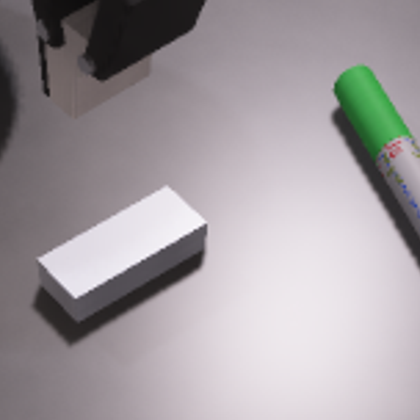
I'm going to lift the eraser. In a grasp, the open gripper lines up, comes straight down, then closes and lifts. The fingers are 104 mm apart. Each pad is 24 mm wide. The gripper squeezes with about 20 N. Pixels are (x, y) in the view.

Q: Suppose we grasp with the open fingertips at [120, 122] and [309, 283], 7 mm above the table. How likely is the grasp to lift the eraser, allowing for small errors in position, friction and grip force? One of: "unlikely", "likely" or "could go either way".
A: could go either way
